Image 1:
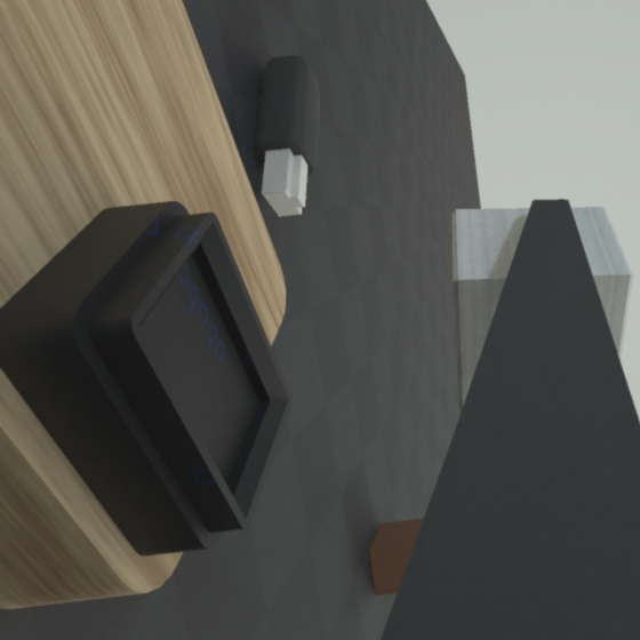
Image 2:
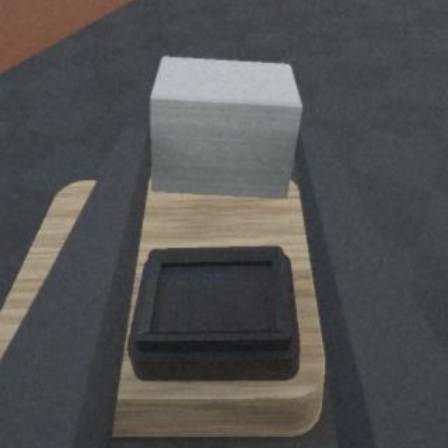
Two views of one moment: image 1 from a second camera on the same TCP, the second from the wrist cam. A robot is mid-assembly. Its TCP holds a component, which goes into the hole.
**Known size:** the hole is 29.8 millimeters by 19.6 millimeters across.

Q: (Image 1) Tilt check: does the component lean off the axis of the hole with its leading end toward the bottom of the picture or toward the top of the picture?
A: Up
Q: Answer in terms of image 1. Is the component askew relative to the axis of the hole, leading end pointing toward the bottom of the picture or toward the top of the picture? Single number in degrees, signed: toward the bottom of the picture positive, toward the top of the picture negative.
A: -4
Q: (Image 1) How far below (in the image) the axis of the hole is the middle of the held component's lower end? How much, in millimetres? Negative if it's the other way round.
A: -3.1
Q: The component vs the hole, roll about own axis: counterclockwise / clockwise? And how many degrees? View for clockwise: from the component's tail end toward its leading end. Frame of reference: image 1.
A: Counterclockwise, 1 degree
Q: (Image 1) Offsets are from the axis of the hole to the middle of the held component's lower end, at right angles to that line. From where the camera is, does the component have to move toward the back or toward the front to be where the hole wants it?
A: front
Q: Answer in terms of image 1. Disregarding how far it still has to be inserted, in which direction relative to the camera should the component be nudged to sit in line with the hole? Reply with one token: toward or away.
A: toward
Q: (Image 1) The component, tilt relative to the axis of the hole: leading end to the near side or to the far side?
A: Near side
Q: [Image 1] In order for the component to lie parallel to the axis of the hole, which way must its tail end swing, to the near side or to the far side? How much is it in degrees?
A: Near side, 7 degrees
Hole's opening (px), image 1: (229, 370)
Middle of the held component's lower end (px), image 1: (455, 323)
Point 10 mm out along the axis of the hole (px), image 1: (302, 362)
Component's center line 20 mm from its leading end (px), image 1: (584, 318)
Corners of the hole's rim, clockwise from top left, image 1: (213, 240), (281, 399), (245, 498), (154, 328)
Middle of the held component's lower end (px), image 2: (219, 170)
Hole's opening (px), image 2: (213, 289)
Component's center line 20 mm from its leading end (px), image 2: (225, 94)
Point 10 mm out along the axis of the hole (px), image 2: (210, 262)
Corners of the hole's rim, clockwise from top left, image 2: (160, 258), (271, 256), (276, 325), (148, 326)
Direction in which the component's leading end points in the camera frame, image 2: [-0.06, 0.88, 0.48]
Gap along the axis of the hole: 30.2 mm
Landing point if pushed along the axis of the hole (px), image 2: (227, 258)
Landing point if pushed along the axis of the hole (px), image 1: (257, 345)
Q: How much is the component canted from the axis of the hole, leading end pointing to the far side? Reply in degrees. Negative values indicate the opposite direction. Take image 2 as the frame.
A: -2
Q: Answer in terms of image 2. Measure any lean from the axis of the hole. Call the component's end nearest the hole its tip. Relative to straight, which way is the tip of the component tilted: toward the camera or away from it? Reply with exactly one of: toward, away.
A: toward
